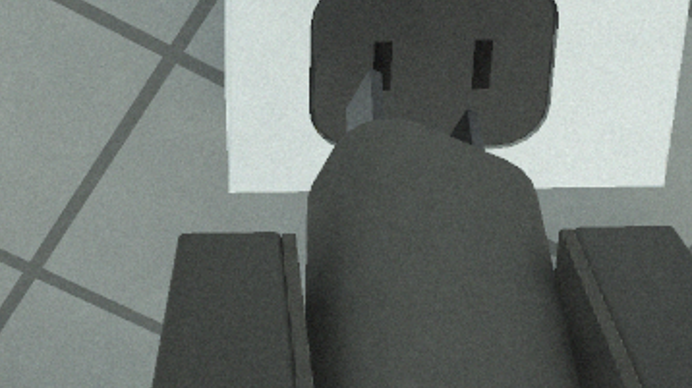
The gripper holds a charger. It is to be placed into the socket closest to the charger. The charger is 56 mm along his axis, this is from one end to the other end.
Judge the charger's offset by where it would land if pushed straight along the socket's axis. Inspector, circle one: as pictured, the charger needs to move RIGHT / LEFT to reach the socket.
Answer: Right

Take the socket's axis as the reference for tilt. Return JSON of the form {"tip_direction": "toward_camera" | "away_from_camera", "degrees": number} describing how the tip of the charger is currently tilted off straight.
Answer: {"tip_direction": "toward_camera", "degrees": 2}

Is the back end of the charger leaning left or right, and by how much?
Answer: Left, 6°

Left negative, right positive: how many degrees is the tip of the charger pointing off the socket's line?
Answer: 6°

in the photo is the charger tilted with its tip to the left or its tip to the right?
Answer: right

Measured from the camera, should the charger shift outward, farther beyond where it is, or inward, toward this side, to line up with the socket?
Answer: Outward

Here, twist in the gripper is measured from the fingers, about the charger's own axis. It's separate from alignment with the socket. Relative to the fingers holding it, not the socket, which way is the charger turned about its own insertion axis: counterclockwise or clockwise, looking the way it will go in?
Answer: Clockwise

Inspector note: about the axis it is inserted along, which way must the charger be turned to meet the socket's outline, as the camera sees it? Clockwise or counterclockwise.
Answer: counterclockwise

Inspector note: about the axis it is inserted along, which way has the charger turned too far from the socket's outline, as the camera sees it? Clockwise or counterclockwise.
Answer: clockwise

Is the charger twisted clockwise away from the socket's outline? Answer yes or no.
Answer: Yes
